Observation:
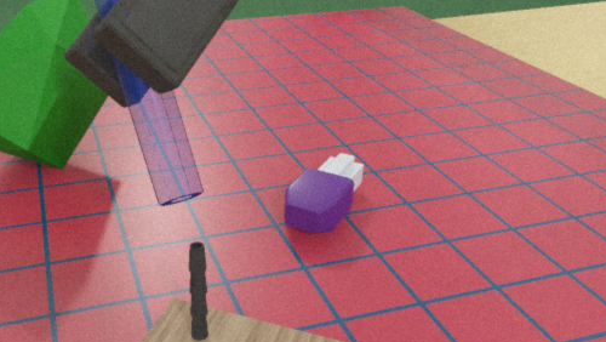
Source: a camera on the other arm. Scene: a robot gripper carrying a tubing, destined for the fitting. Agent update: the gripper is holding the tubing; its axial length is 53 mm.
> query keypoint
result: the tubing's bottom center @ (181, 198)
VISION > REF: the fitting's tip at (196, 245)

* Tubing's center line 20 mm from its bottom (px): (152, 103)
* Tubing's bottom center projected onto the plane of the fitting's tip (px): (183, 250)

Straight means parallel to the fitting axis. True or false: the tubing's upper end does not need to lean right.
false

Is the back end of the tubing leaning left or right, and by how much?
Left, 15°
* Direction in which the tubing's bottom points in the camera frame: [0.28, 0.95, 0.13]

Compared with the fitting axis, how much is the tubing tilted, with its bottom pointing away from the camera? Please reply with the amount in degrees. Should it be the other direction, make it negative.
-23
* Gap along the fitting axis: 12.7 mm
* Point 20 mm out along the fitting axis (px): (194, 162)
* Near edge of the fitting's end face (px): (197, 250)
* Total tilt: 27°
